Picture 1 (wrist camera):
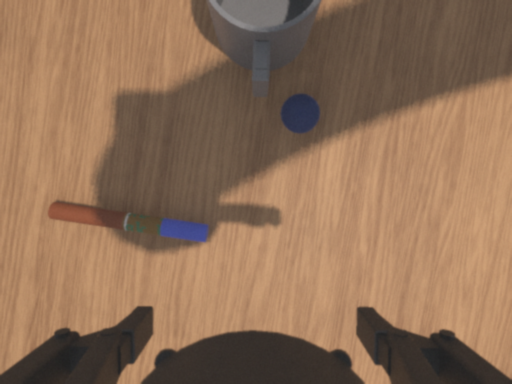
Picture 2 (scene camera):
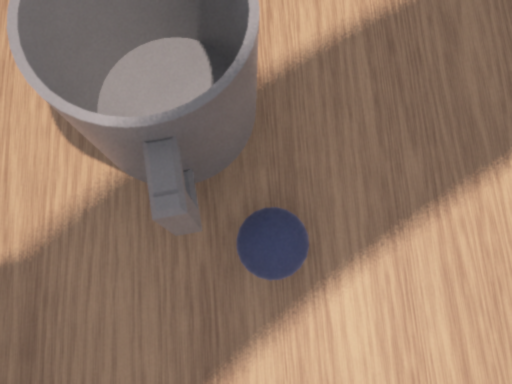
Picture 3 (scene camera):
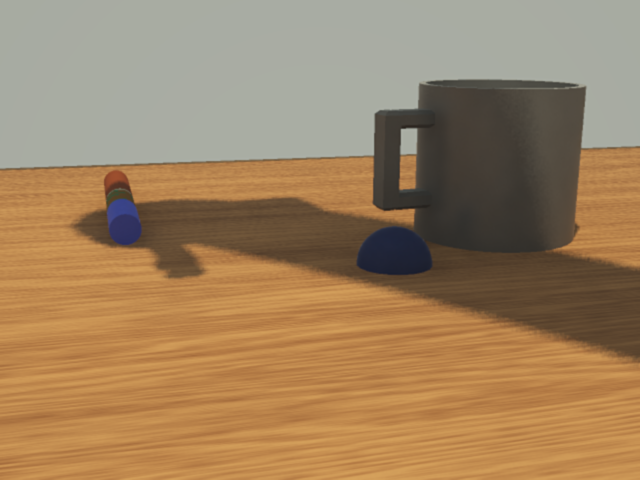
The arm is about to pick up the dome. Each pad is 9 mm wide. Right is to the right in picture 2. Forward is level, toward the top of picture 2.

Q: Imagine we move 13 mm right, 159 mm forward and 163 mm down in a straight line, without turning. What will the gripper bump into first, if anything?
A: The mug
